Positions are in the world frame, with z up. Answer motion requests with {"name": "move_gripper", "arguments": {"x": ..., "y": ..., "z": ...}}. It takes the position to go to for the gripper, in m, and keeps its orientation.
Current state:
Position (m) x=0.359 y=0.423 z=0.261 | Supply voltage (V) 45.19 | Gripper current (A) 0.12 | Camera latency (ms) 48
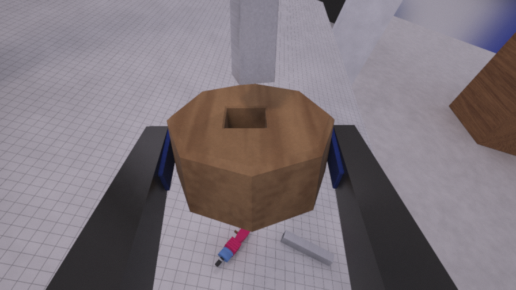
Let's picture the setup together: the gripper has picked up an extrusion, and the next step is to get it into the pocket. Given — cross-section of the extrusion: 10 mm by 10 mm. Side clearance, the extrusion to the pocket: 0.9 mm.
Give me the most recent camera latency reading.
48 ms
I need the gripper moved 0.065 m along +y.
{"name": "move_gripper", "arguments": {"x": 0.359, "y": 0.488, "z": 0.261}}
